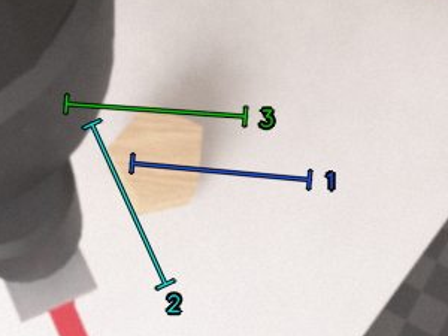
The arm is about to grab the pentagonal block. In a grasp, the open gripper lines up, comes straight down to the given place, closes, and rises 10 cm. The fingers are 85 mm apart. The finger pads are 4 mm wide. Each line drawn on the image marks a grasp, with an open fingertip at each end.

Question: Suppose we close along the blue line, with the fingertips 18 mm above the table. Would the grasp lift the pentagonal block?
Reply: No
